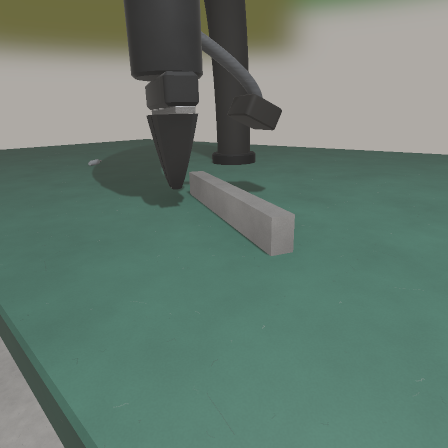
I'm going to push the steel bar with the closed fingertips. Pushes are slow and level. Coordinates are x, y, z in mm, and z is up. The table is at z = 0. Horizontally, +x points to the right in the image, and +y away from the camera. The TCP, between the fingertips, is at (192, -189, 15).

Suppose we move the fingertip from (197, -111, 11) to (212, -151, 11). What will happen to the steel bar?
It slides along with almost no turn.
